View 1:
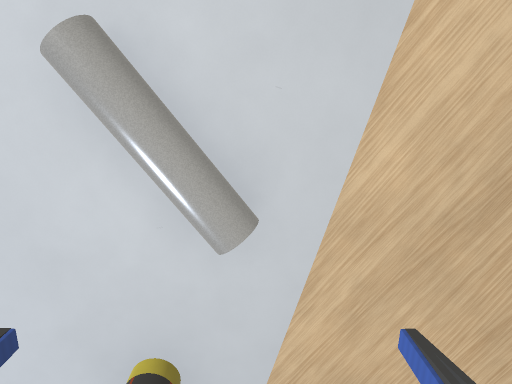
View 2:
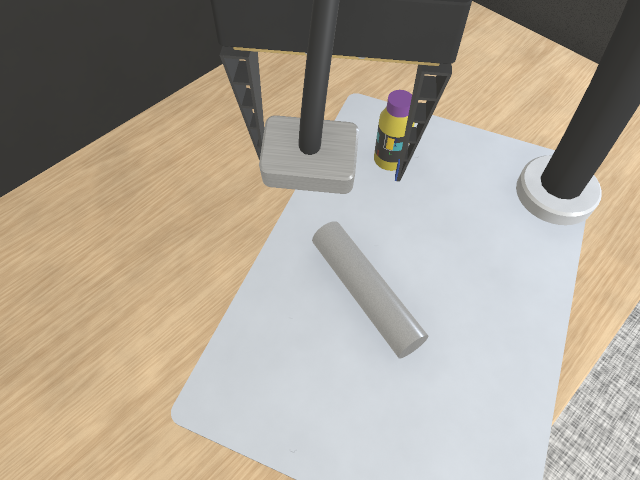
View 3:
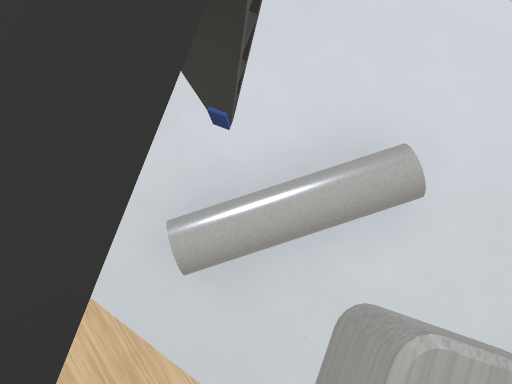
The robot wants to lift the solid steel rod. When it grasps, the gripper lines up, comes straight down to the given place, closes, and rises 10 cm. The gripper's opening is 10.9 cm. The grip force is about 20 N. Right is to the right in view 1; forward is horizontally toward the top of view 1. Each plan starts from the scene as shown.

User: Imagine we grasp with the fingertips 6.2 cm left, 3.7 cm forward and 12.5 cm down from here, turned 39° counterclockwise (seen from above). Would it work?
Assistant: Yes.

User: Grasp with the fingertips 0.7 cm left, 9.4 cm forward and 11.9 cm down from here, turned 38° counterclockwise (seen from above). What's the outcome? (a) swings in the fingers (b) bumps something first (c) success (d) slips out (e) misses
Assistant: b

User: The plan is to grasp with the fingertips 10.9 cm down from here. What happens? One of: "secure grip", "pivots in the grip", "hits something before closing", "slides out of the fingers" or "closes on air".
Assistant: slides out of the fingers

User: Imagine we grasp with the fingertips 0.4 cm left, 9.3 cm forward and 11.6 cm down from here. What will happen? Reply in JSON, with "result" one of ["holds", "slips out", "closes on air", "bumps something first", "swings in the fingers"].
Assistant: {"result": "bumps something first"}

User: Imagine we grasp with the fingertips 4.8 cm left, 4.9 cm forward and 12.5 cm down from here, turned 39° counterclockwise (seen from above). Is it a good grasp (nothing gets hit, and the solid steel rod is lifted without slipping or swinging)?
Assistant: Yes.

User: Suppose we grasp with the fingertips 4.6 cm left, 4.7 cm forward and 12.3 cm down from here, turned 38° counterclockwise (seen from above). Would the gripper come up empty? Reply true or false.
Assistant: false
